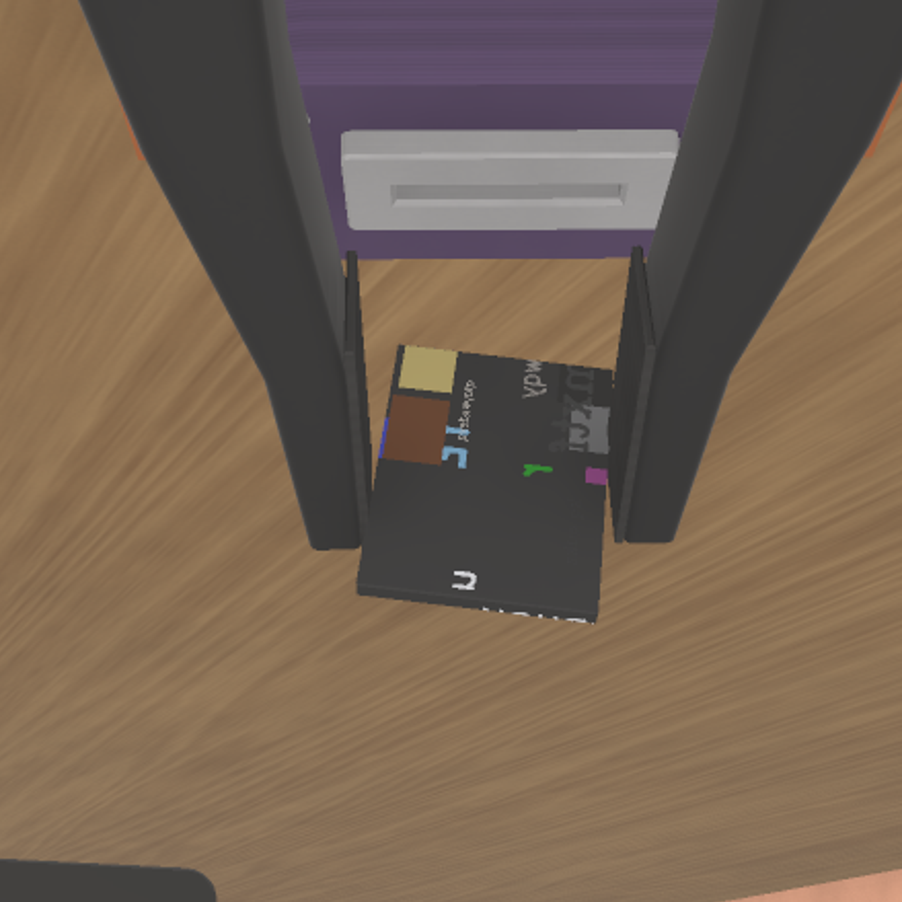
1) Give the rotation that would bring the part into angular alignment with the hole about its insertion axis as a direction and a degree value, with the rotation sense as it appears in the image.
anticlockwise 2 deg

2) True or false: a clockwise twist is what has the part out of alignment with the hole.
True

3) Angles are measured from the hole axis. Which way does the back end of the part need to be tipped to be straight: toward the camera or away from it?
The back end needs to be tipped away from the camera.

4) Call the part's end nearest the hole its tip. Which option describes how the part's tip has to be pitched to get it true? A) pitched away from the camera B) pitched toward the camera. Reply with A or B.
B

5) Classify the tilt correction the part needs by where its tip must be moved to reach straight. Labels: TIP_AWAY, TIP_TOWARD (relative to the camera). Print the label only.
TIP_TOWARD

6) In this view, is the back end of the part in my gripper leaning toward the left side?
Yes

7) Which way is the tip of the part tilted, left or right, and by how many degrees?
Right, 6 degrees

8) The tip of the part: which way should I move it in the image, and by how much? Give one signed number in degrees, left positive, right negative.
6°

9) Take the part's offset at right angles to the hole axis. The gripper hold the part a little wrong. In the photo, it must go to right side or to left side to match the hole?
Right side

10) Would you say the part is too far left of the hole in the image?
Yes

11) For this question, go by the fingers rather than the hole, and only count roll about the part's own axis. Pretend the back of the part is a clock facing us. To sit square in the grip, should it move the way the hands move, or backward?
It should move backward, 3°.

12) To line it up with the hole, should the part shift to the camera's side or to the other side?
the camera's side

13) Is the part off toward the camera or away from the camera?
away from the camera

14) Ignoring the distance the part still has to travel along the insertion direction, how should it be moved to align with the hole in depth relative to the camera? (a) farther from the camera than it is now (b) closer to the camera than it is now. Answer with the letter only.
b
